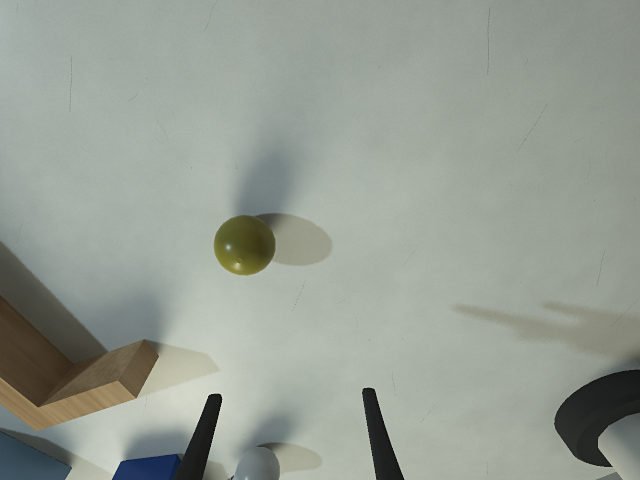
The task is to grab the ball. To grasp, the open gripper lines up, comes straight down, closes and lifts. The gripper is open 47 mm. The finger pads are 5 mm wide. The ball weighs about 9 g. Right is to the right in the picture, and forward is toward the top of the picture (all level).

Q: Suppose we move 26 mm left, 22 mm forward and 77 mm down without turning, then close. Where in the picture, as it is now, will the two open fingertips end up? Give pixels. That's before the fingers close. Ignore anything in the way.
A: (202, 237) and (293, 234)

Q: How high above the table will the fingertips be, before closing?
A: 11 mm

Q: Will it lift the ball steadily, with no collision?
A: Yes.
